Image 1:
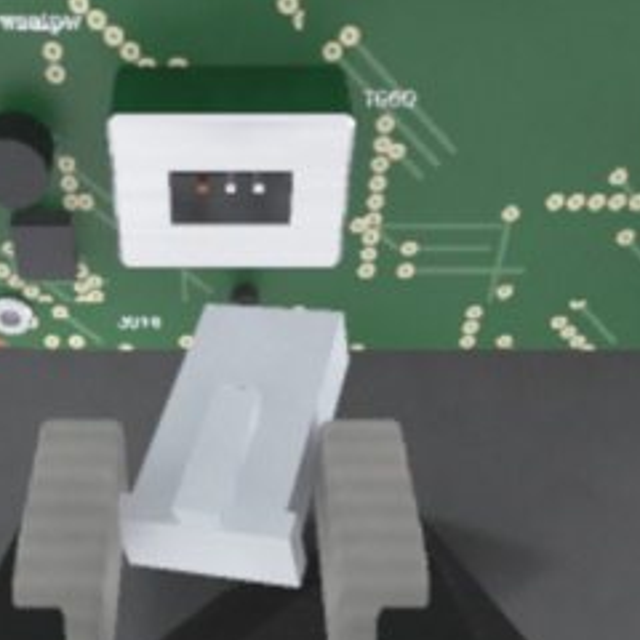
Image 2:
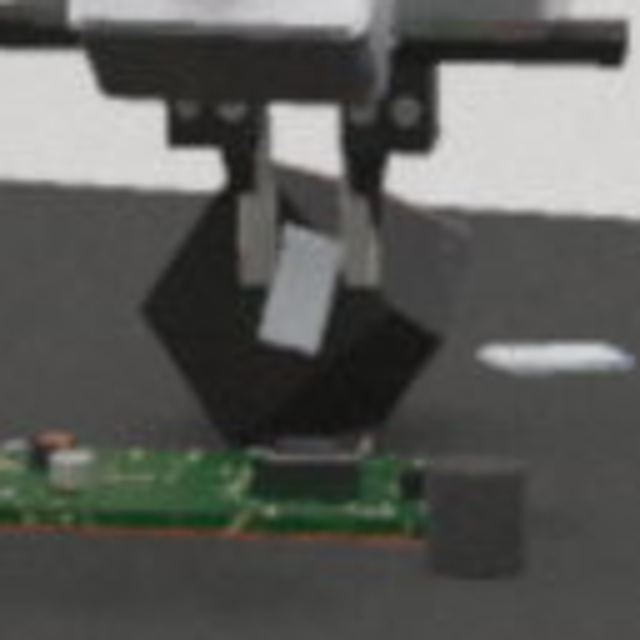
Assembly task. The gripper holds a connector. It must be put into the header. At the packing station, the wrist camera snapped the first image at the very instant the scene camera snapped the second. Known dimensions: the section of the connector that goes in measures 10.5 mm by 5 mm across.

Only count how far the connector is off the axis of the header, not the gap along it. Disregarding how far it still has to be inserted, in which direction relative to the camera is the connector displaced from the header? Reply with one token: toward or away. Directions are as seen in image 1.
toward

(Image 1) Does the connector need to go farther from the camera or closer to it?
Farther from the camera, by 0.7 mm.

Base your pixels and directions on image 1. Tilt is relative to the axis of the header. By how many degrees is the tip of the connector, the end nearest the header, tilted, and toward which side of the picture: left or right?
16° to the right

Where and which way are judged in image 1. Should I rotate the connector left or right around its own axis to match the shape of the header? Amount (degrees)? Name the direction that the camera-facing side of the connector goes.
9° right

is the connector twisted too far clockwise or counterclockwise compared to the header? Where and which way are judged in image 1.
counterclockwise

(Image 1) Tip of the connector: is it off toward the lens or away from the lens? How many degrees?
Toward the lens, 6°

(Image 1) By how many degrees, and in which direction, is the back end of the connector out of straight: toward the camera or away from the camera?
6°, away from the camera

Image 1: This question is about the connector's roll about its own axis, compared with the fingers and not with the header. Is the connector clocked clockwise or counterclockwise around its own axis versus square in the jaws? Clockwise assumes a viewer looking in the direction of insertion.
counterclockwise

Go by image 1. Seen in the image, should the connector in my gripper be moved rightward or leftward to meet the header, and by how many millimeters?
Leftward, 3.6 mm

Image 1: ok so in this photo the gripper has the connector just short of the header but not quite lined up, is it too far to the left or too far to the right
too far to the right
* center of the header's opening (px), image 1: (230, 198)
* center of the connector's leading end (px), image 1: (278, 329)
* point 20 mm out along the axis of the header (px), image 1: (232, 343)
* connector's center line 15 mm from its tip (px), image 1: (227, 484)
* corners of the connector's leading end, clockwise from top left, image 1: (207, 301), (343, 309), (348, 357), (218, 348)
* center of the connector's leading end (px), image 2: (287, 343)
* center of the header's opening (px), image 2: (310, 444)
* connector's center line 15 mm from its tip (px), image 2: (308, 265)
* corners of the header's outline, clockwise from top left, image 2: (283, 439), (341, 441), (336, 449), (278, 447)
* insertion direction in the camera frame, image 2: [-0.02, 0.92, 0.39]
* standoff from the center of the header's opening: 19.5 mm
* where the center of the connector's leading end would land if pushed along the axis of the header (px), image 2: (290, 445)
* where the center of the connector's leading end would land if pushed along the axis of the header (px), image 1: (270, 189)
